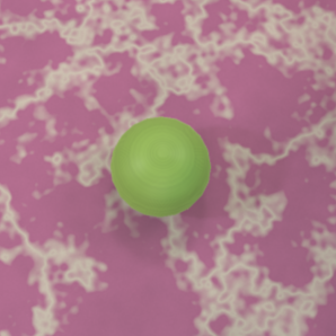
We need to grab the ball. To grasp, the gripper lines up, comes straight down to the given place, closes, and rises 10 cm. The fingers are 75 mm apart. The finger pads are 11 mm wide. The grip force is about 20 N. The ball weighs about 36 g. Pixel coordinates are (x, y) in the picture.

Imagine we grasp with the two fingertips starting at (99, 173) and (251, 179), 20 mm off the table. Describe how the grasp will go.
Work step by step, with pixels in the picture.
Way in: clear.
The fingers overlap it by 28 mm from their tips.
Width at the pads: 48 mm
Once gripped, the pads press on it head-on.
Weight: about 36 g
Center of mass: (160, 167), 4 mm horizontally from the middle of where it's gripped
The pads can hold that.
Answer: It's held firmly, and lifts cleanly.
